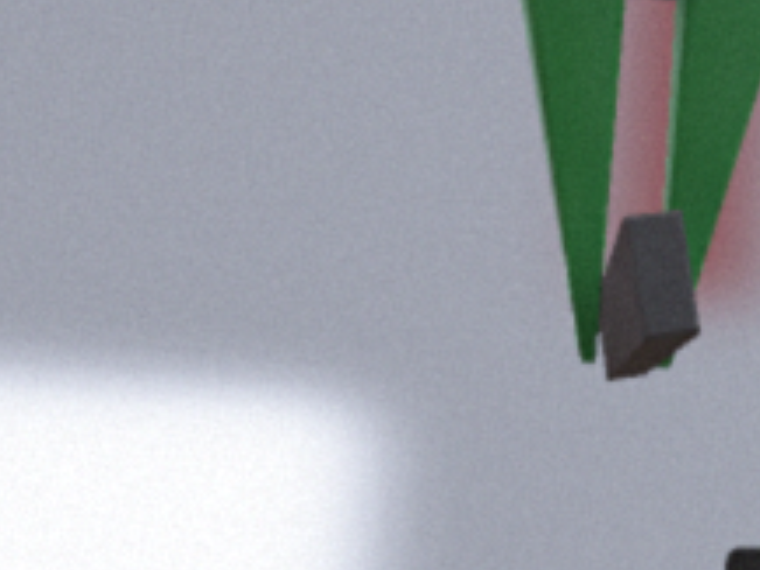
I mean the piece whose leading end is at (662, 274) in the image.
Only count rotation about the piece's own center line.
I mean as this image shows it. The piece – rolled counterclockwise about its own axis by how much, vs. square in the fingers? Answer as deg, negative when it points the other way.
+13

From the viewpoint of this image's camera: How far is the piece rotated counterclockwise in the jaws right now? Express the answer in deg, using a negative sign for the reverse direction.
+13
